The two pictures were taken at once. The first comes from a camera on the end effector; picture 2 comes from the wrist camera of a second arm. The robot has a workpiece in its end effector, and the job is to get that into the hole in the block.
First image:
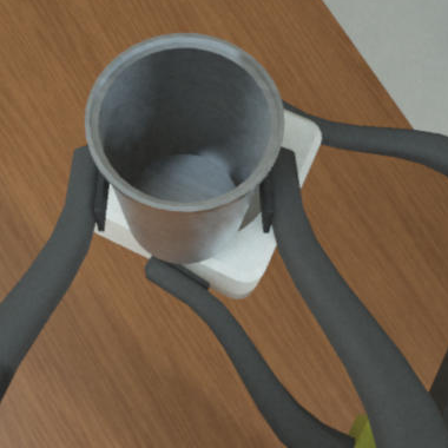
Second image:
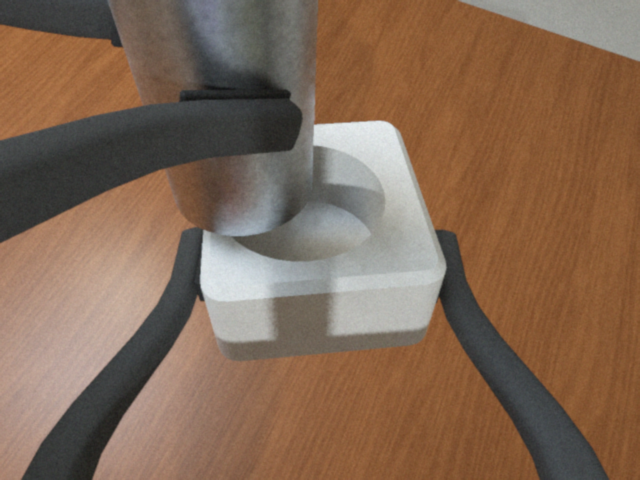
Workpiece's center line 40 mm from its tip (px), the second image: (222, 33)
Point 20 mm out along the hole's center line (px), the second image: (299, 135)
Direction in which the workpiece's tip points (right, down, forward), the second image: [-0.01, 0.66, 0.75]
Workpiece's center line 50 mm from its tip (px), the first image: (184, 133)
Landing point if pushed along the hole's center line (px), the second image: (246, 203)

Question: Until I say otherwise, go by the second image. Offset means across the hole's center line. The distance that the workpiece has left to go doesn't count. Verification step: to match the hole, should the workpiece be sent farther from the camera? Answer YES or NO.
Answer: YES
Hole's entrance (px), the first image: (201, 171)
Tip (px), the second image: (243, 185)
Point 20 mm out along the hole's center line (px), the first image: (203, 145)
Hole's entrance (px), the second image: (301, 196)
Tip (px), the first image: (184, 206)
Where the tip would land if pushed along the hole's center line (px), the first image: (184, 212)
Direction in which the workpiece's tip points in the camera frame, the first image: [-0.01, 0.39, 0.92]
